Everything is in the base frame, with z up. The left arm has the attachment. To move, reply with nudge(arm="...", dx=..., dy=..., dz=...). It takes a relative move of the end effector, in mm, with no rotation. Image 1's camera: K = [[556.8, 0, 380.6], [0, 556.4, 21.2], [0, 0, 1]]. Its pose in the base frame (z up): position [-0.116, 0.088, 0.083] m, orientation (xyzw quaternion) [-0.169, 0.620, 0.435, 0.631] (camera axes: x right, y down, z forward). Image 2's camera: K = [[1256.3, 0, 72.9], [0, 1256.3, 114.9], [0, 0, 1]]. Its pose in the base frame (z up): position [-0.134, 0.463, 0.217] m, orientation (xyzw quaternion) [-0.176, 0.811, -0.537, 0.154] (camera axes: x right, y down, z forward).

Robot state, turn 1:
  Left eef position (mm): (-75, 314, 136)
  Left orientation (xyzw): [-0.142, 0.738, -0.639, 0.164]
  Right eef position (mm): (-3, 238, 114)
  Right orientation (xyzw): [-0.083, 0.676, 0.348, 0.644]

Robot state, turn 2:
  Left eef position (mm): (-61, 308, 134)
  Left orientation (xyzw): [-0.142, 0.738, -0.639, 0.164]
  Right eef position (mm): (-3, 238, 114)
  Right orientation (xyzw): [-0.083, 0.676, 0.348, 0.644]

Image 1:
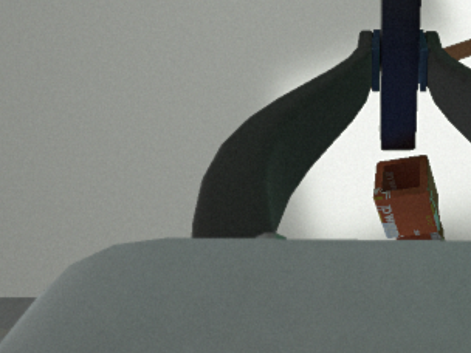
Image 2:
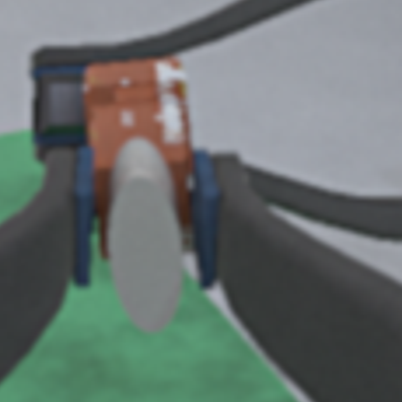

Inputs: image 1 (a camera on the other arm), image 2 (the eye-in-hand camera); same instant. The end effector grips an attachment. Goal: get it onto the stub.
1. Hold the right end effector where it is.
nudge(arm="right", dx=0, dy=0, dz=0)
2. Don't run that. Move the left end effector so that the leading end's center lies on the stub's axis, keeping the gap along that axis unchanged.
nudge(arm="left", dx=11, dy=6, dz=2)
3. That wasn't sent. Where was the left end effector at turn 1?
(-75, 314, 136)
